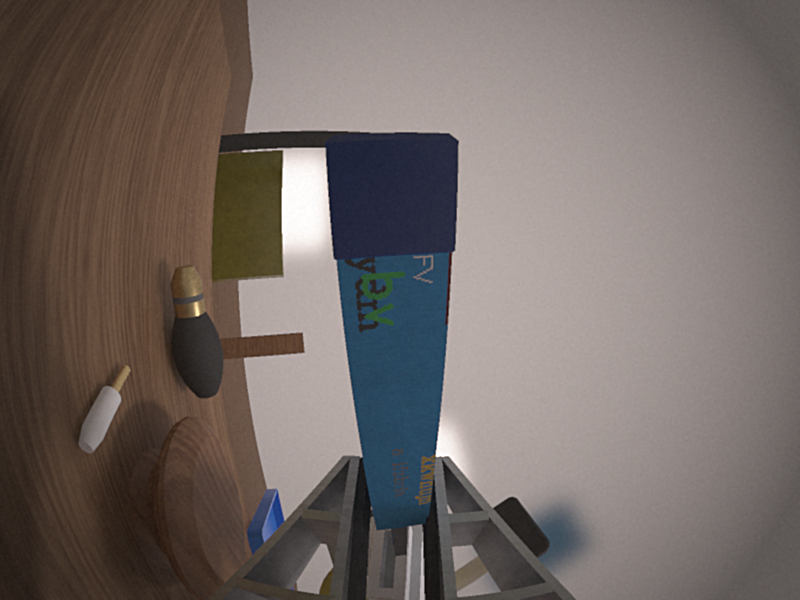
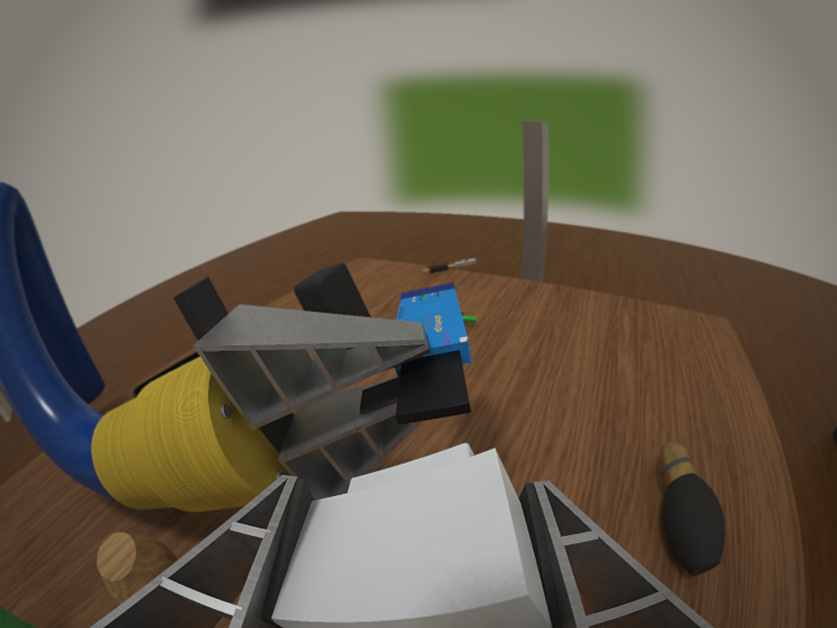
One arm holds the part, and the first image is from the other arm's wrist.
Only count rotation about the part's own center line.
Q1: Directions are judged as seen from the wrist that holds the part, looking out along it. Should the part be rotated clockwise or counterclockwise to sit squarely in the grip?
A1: Clockwise

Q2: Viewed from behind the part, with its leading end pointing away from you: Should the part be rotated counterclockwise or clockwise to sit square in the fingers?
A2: Clockwise

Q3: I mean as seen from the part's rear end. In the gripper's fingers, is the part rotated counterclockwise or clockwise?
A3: Counterclockwise

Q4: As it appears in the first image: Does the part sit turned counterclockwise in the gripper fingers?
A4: No
